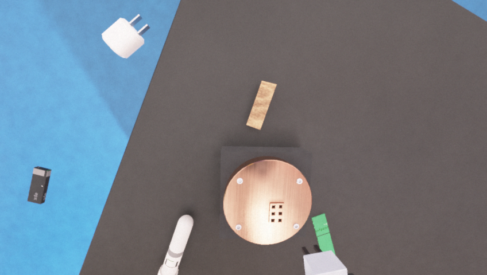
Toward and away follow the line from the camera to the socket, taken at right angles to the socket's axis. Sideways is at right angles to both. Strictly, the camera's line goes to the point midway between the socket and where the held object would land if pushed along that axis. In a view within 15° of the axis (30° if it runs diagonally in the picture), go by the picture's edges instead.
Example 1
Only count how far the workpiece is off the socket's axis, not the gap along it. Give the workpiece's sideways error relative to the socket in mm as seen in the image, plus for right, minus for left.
+7.7 mm
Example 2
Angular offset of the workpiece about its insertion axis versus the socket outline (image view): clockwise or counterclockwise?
counterclockwise
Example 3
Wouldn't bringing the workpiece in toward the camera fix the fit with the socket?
No
